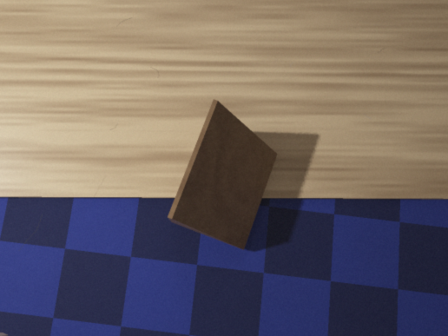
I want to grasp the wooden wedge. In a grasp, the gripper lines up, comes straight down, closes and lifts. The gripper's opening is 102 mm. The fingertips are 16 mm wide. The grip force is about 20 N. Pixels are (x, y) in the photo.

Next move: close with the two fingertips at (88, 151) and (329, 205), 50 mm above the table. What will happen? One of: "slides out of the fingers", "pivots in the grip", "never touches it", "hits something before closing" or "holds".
never touches it
